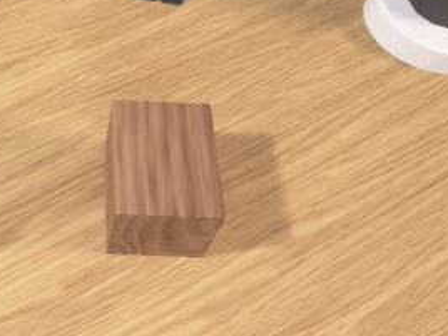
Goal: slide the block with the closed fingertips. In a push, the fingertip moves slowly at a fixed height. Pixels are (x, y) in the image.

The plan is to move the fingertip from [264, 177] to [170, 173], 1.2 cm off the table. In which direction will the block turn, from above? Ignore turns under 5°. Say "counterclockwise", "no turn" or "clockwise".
counterclockwise
